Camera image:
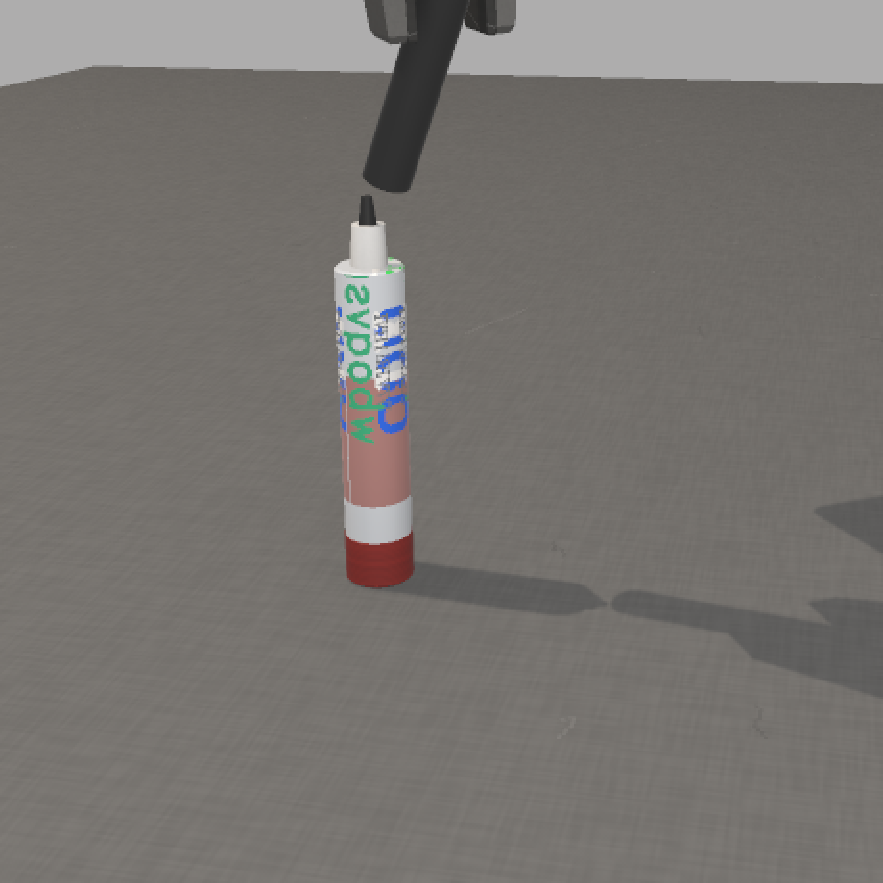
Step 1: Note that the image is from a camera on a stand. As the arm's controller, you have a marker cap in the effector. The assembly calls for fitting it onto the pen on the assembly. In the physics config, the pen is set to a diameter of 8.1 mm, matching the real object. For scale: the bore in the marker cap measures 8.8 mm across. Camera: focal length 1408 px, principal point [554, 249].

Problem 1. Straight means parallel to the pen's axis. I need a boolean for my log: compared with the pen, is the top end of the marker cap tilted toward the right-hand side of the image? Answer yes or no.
yes
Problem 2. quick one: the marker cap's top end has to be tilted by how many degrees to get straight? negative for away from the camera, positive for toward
-14°
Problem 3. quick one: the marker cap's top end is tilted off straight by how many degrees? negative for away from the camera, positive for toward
+14°
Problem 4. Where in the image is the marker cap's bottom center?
[386, 181]
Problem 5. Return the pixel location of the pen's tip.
[366, 196]
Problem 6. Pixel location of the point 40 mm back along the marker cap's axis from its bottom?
[438, 11]
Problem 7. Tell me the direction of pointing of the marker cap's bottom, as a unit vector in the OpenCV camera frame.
[-0.32, 0.86, 0.40]
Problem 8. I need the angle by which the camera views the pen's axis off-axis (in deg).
78 deg
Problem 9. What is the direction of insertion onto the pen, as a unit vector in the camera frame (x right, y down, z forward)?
[0.00, 0.97, 0.24]
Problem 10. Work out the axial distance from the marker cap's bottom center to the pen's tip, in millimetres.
3 mm
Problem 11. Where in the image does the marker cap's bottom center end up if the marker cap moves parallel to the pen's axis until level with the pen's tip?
[386, 195]
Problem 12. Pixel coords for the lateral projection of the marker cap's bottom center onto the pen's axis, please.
[366, 182]
